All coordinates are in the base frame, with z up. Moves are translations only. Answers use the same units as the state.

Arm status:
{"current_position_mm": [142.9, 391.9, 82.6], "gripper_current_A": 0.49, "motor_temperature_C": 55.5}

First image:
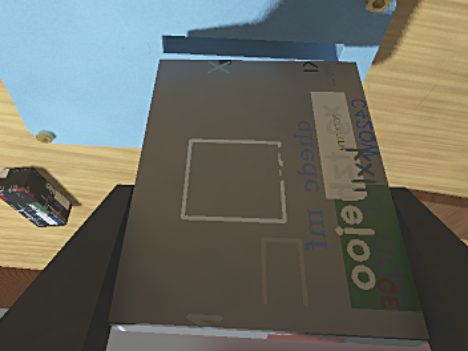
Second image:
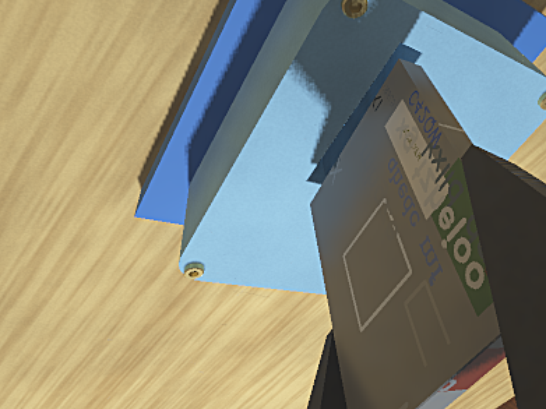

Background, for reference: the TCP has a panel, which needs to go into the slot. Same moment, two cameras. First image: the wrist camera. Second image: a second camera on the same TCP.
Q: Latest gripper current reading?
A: 0.49 A
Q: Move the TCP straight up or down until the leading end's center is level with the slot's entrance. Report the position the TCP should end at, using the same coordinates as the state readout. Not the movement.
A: [142.9, 391.9, 73.7]
